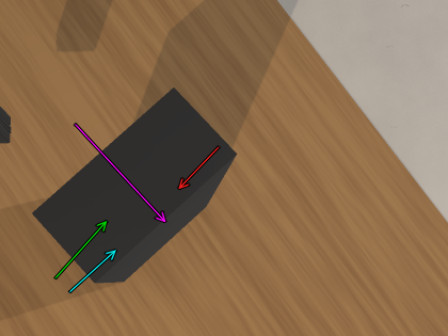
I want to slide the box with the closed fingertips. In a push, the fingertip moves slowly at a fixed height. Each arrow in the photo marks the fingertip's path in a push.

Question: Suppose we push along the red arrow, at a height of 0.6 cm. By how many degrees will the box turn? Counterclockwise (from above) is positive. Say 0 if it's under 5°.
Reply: 0
